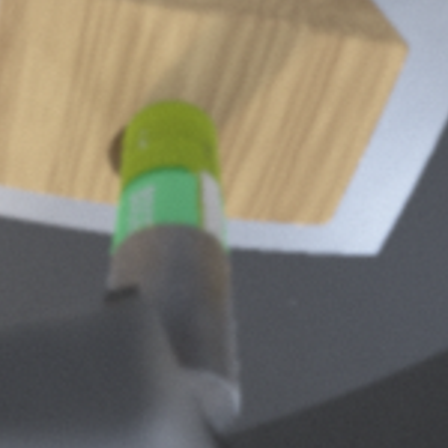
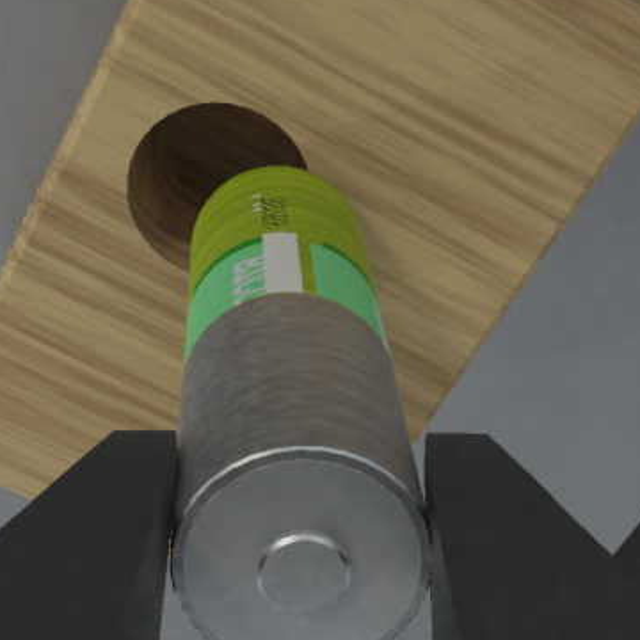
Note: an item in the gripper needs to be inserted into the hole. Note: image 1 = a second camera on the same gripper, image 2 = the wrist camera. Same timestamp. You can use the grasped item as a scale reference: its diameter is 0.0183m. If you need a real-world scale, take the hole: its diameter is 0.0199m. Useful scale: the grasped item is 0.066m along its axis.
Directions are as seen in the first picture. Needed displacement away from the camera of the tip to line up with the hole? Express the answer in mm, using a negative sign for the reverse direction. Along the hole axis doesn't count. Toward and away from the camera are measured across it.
+6.9
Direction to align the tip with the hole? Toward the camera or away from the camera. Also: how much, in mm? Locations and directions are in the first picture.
away, 6.9 mm
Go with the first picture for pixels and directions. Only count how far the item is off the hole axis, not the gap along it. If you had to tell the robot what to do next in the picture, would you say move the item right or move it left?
I'd say move it left.
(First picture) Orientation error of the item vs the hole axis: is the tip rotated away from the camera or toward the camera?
away
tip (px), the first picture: (170, 137)
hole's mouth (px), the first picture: (155, 154)
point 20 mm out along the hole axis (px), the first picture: (162, 218)
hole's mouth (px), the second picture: (219, 193)
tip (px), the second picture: (277, 249)
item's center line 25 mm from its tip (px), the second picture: (284, 340)
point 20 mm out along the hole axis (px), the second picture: (205, 271)
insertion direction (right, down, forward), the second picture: [0.00, -0.56, 0.83]
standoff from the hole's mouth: 4.0 mm
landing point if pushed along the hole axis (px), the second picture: (278, 234)
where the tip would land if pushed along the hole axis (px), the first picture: (169, 125)
